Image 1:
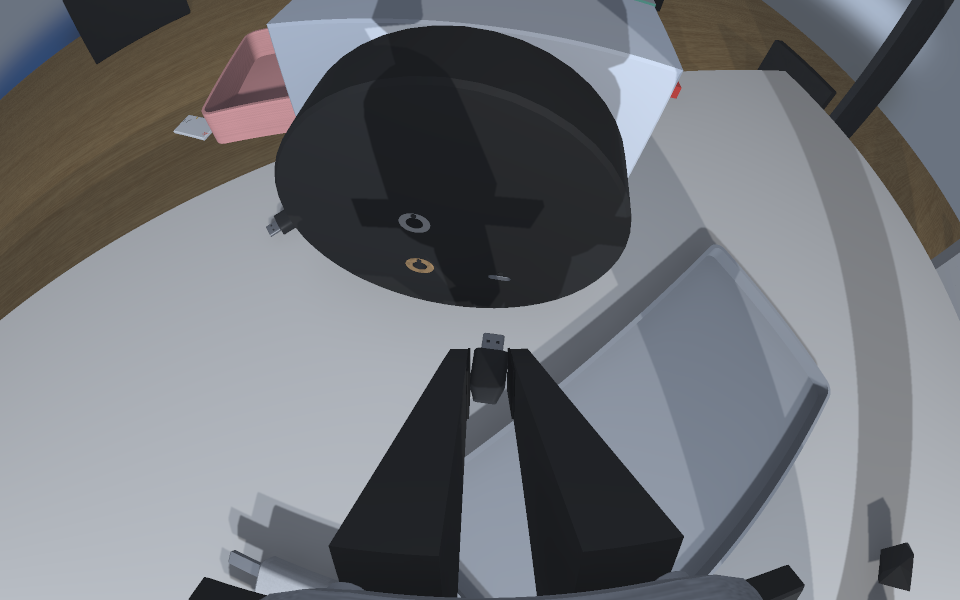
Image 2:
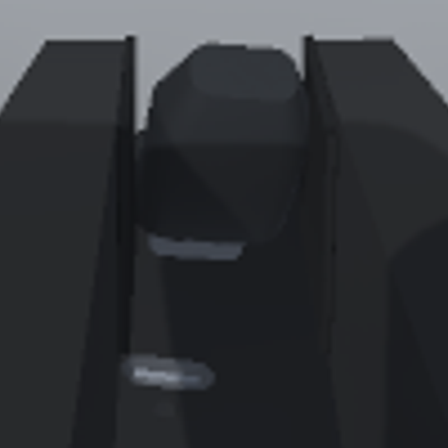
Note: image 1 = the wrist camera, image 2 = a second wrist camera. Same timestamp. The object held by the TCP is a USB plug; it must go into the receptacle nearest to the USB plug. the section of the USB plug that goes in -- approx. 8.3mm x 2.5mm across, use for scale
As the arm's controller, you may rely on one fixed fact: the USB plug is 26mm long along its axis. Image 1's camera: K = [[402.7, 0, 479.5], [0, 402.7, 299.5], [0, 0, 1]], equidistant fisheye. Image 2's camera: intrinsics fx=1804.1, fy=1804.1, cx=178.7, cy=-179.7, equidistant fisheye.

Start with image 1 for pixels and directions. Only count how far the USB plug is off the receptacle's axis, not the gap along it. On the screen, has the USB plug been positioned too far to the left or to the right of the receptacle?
It has been positioned too far to the right.
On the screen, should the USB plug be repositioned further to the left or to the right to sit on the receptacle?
It should be repositioned further to the left.
